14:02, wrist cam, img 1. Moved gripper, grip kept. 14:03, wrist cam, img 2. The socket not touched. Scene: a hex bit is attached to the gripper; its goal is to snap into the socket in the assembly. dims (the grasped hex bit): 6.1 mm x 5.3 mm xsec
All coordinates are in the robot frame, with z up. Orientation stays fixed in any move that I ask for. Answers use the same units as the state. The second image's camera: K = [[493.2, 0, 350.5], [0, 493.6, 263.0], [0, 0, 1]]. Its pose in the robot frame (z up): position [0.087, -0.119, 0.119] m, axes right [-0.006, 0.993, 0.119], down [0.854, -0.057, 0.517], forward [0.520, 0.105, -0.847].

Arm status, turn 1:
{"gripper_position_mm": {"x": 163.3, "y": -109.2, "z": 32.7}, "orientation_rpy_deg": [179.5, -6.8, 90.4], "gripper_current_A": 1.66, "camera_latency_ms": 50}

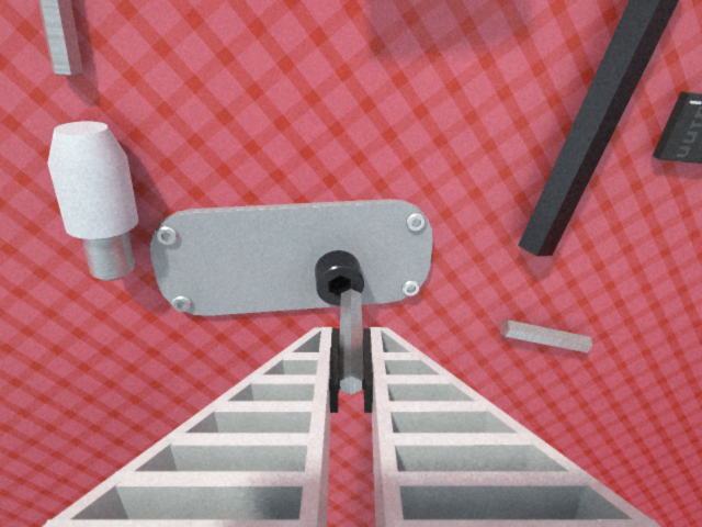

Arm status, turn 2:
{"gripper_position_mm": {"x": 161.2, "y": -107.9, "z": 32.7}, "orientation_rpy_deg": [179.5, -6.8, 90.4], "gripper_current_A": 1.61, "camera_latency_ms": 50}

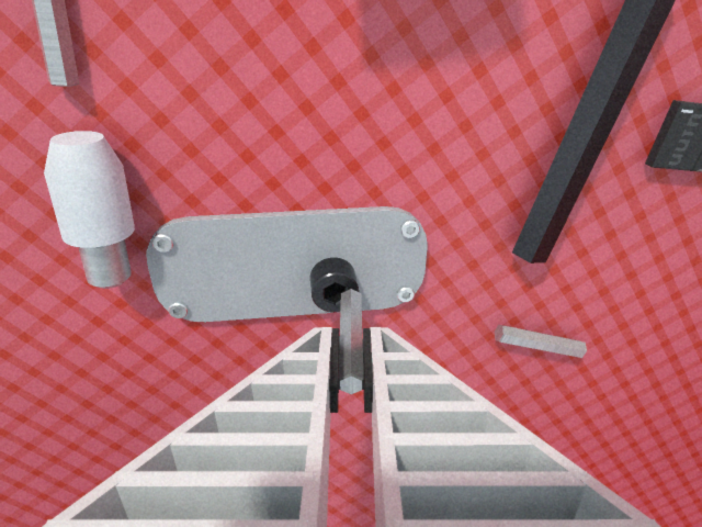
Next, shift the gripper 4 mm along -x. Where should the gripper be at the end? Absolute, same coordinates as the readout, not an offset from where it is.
{"x": 157.2, "y": -107.9, "z": 32.7}
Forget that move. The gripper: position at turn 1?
{"x": 163.3, "y": -109.2, "z": 32.7}
